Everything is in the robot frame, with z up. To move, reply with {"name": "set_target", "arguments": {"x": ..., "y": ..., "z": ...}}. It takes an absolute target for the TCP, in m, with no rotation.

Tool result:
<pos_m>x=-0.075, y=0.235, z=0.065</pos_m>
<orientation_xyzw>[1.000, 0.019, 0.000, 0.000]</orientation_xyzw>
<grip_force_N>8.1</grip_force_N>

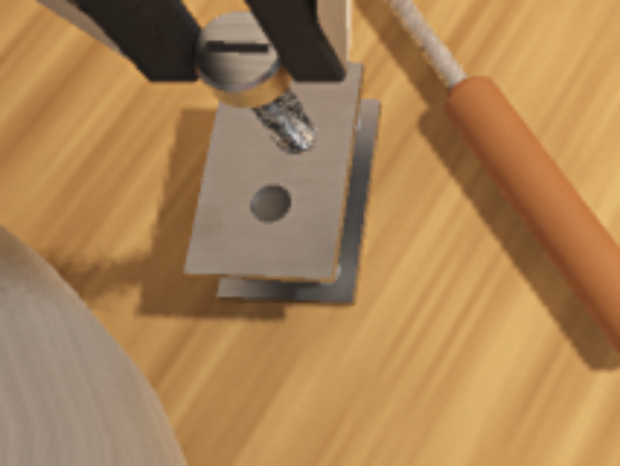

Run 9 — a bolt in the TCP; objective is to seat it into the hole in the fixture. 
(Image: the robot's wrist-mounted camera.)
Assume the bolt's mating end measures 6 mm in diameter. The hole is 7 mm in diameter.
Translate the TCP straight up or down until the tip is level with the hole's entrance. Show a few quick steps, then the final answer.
Now at x=-0.075, y=0.235, z=0.065
Move by x=0.000, y=0.000, z=-0.026
x: -0.075 + 0.000 = -0.075
y: 0.235 + 0.000 = 0.235
z: 0.065 - 0.026 = 0.039
So: {"name": "set_target", "arguments": {"x": -0.075, "y": 0.235, "z": 0.039}}
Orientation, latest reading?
[1.000, 0.019, 0.000, 0.000]
